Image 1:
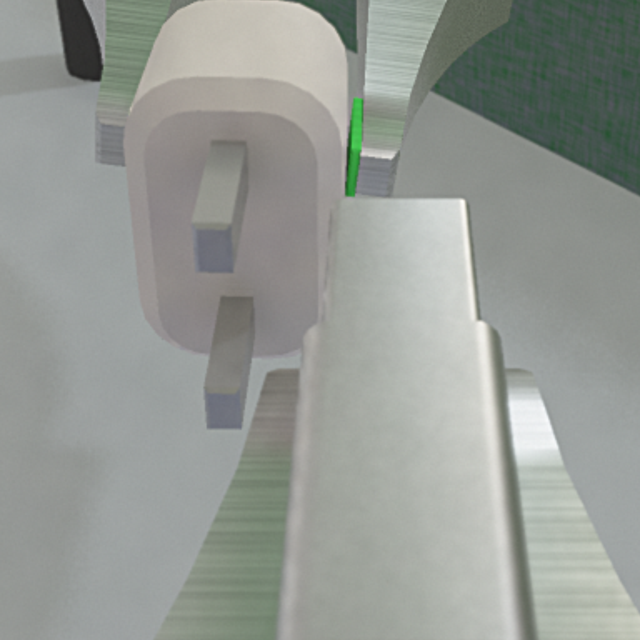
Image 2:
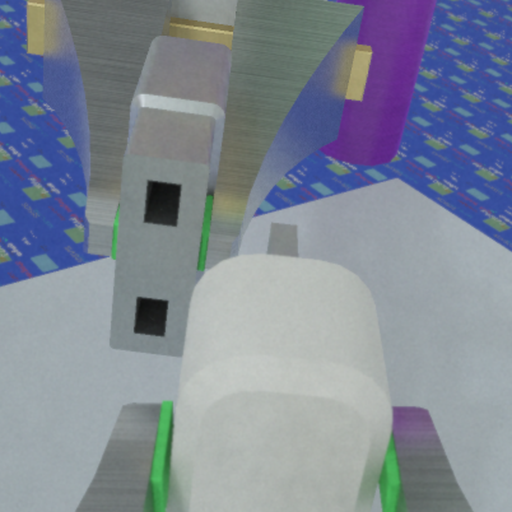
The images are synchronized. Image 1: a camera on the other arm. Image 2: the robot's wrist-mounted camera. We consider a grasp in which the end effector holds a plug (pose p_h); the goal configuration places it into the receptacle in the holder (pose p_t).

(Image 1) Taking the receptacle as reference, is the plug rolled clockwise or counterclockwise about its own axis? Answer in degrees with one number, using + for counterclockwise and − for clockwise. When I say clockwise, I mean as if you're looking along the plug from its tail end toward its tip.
2

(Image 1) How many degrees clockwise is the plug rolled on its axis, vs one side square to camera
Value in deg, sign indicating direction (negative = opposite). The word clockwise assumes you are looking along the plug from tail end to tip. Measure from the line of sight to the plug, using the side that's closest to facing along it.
11

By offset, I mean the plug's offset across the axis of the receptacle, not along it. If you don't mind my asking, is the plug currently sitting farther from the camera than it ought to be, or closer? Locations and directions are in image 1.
farther

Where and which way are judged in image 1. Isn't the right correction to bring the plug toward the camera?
Yes

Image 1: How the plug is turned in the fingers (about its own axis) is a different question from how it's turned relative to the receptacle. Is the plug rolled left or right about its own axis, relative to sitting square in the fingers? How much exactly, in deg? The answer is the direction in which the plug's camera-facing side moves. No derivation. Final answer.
6 degrees left
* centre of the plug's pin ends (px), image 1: (217,334)
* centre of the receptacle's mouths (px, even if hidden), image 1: (398,352)
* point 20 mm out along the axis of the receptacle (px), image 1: (397,243)
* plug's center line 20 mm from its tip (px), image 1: (236,231)
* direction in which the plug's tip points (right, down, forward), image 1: [0.00, 0.55, -0.83]
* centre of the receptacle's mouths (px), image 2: (156,262)
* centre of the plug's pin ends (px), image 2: (272,298)
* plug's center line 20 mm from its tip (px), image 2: (272,375)
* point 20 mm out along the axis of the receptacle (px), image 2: (141,334)
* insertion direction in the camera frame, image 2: [0.02, -0.54, 0.84]
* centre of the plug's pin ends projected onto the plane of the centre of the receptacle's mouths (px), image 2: (272,283)
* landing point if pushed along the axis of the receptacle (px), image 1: (212,360)
